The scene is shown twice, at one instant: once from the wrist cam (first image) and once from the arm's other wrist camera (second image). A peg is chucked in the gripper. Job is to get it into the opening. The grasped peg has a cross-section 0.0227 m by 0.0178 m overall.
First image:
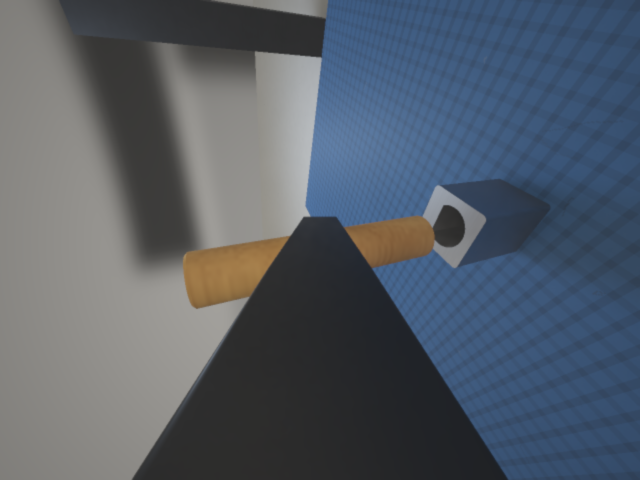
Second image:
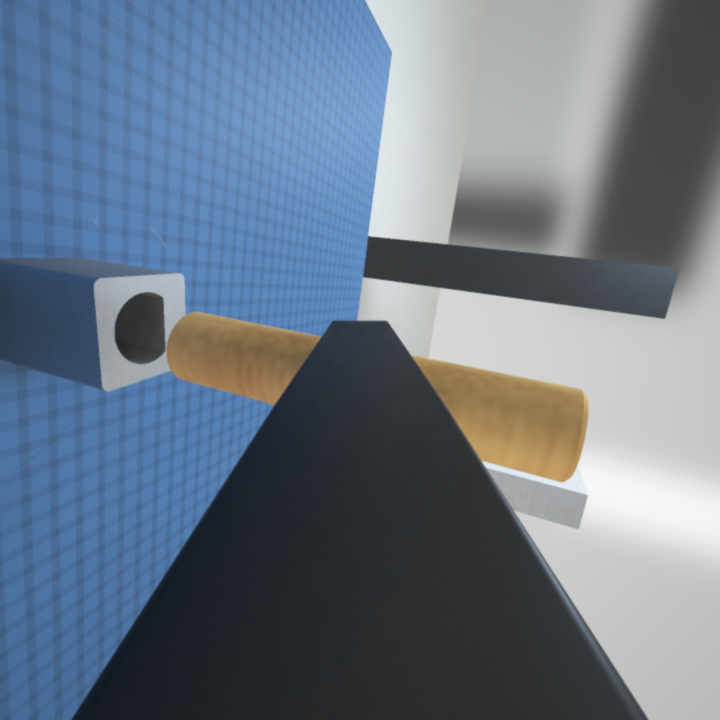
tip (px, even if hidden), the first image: [420, 235]
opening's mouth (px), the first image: [445, 226]
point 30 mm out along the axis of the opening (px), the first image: [405, 234]
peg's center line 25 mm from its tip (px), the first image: [382, 243]
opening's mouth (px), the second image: [146, 328]
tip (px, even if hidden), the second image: [190, 345]
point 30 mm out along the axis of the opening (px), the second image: [216, 343]
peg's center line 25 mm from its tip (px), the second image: [255, 360]
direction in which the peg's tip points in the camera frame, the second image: [-0.93, -0.20, 0.32]
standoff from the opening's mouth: 24 mm
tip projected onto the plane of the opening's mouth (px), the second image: [136, 333]
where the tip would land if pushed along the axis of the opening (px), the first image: [452, 229]
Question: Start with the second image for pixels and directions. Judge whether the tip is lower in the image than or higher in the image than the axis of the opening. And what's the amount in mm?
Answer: 2 mm lower
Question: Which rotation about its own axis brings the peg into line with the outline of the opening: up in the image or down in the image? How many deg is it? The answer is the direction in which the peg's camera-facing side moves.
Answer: 13° up
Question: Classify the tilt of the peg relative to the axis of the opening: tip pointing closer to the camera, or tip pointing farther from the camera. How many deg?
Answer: 0°
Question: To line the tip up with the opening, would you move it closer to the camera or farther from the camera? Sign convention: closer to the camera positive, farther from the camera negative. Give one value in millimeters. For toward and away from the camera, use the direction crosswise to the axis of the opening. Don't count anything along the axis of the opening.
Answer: -4
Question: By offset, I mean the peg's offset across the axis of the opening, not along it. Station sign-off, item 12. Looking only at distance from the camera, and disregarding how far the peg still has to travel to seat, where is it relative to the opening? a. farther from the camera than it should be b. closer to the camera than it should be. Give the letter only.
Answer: b
